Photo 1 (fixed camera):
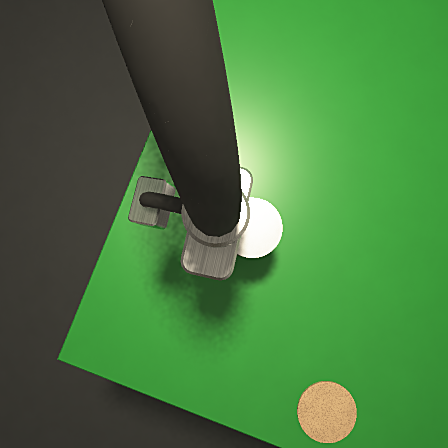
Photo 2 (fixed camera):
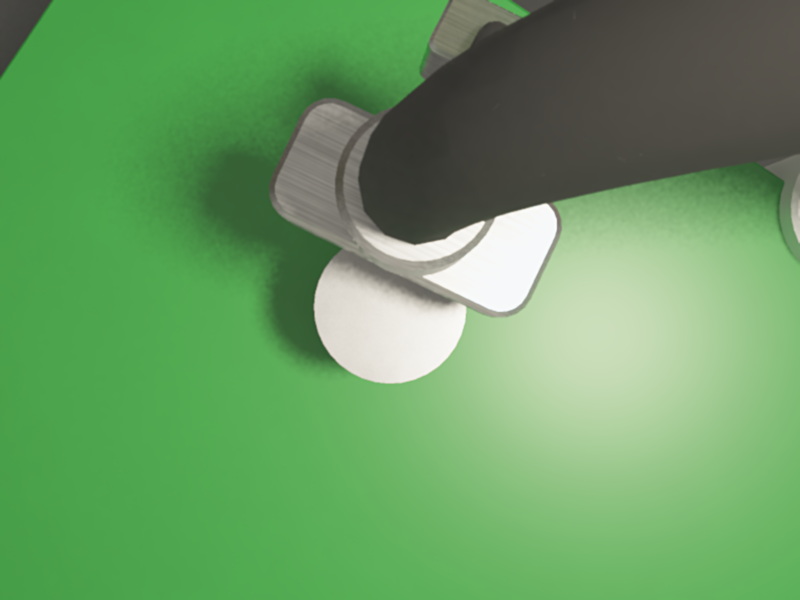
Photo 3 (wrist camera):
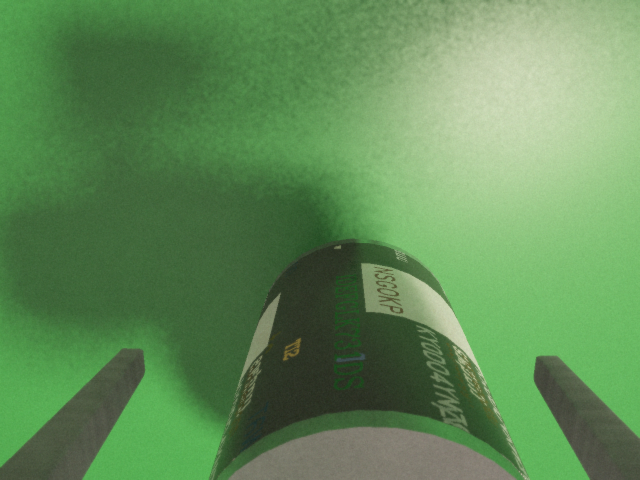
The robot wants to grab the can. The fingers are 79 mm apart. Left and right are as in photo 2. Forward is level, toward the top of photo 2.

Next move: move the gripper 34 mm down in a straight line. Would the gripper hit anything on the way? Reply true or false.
false
